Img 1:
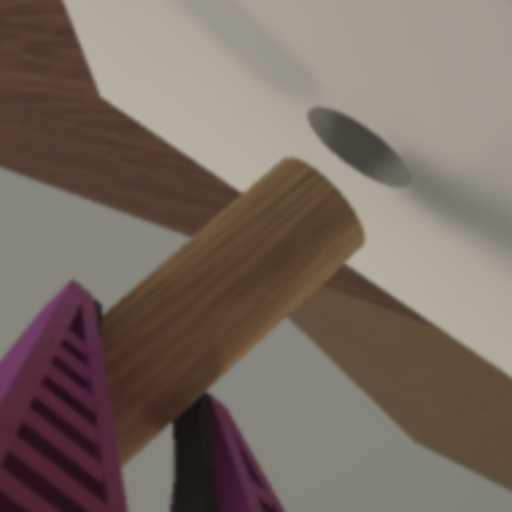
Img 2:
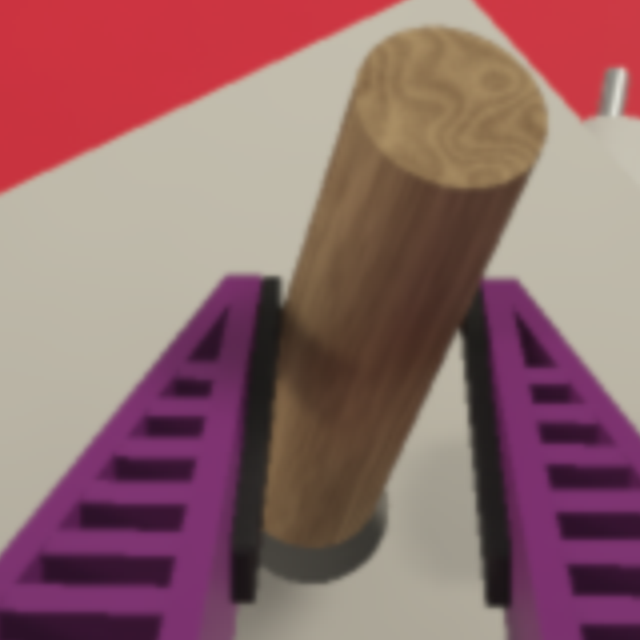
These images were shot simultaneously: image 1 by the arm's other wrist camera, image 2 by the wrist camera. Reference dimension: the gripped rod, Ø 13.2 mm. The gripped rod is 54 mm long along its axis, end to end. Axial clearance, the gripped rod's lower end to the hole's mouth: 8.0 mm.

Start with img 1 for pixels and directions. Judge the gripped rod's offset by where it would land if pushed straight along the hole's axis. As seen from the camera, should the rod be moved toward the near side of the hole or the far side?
far
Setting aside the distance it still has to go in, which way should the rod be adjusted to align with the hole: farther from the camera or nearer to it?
Farther
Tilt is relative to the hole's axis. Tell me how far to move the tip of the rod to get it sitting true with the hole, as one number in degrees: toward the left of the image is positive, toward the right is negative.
10°
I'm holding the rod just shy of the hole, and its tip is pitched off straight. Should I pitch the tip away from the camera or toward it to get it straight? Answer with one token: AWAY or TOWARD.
TOWARD
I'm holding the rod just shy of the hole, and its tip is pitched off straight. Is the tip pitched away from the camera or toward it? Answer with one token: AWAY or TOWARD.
AWAY
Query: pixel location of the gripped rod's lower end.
(321, 203)
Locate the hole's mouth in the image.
(358, 147)
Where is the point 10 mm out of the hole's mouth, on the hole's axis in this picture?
(306, 215)
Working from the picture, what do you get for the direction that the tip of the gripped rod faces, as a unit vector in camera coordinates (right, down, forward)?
[0.74, -0.62, 0.27]
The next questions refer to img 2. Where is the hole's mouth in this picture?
(312, 507)
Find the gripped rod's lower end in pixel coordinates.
(307, 473)
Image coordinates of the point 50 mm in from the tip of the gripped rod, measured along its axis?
(437, 141)
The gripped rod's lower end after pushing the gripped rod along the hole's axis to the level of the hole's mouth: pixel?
(309, 514)
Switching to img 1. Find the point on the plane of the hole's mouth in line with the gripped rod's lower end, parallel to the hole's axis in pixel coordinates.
(362, 148)
